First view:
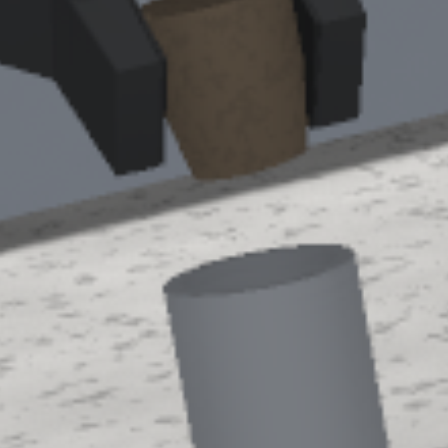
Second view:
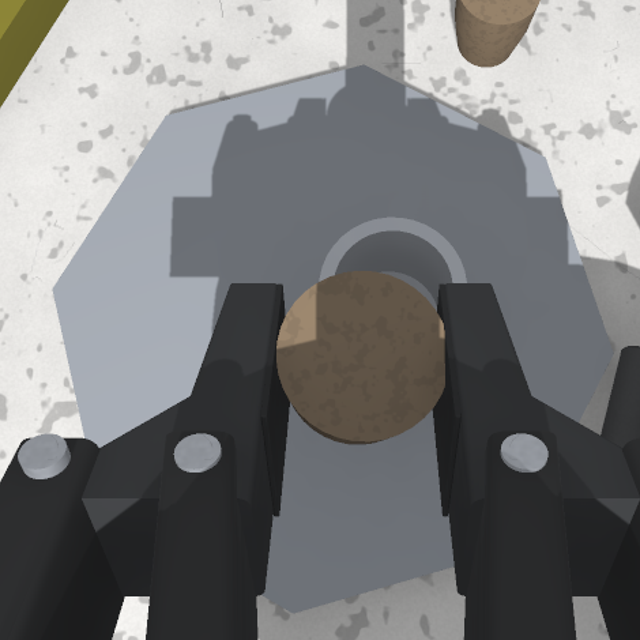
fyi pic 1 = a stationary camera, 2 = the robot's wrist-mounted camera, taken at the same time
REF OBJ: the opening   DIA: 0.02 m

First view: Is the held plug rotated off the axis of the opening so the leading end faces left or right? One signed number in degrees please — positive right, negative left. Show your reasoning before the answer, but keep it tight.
Leading end at [250, 161]
20 mm back along its center line: [213, 14]
If it were straight, that would be at [223, 12]
The difference has a component of 10.3 px left
At about 7.74 px/mm, that's 10.3 / 7.74 = 1.3 mm
Its tail end leans asin(1.3 / 20) = 4° that way, so its leading end points right
So: 4
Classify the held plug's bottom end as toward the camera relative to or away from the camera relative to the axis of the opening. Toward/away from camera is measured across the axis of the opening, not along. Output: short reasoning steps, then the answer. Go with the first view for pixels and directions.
The first view: leading end at [250, 161], opening at [258, 269]
The second view: leading end at [352, 385], opening at [393, 287]
Let g be the gap along the axis, d the offset away from the first view's camera, and s the offset to the right in the first view
s ≈ 1.4 mm
In the first view it looks 14.1 mm out along the axis: 0.98 g + 0.2 d = 14.1
In the second view it looks -15.1 mm out along the axis: 0.28 g - 0.95 d + 0.12 s = -15.1
Solving: g = 10.5 mm, d = 19.2 mm
So: away
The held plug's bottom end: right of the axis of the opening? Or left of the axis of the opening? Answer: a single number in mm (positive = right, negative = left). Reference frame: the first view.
1.4
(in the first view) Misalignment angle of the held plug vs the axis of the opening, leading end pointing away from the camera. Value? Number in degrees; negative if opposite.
1
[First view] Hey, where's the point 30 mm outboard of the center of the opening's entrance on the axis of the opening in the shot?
[216, 38]
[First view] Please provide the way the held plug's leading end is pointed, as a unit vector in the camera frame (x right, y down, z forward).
[0.26, 0.92, 0.28]
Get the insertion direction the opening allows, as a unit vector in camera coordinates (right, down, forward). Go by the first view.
[0.20, 0.94, 0.26]
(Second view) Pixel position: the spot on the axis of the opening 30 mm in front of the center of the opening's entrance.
[402, 221]
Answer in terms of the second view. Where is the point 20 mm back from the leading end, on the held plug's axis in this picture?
[362, 358]
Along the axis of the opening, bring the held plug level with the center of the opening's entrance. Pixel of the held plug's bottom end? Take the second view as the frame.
[353, 395]
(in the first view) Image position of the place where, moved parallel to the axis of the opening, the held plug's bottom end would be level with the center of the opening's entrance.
[264, 239]
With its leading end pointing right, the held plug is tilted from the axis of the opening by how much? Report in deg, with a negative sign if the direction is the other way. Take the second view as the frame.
-4
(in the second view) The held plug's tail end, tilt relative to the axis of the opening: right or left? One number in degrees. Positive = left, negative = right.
-4
